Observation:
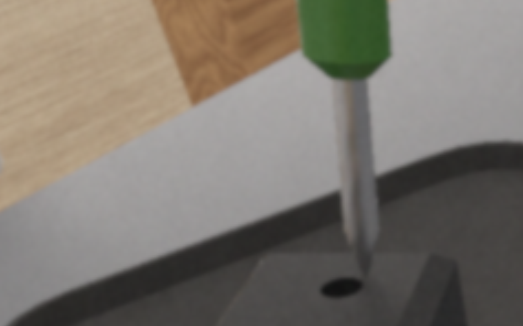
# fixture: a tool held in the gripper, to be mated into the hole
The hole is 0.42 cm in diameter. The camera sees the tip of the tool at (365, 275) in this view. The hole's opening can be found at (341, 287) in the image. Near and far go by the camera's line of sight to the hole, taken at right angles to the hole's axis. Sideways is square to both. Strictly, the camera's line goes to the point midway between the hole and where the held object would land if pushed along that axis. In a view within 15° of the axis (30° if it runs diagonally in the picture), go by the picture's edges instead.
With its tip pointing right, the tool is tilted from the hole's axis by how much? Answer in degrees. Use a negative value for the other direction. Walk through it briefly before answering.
Tip at (365, 275)
20 mm back along its center line: (349, 75)
If it were straight, that would be at (324, 84)
The difference has a component of 27.0 px right
At about 11.29 px/mm, that's 27.0 / 11.29 = 2.4 mm
Its back end leans asin(2.4 / 20) = 7° that way, so its tip points left
Answer: -7
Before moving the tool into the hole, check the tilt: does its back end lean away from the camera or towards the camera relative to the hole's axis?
Away
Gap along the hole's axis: 0.2 mm
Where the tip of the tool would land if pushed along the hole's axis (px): (366, 277)
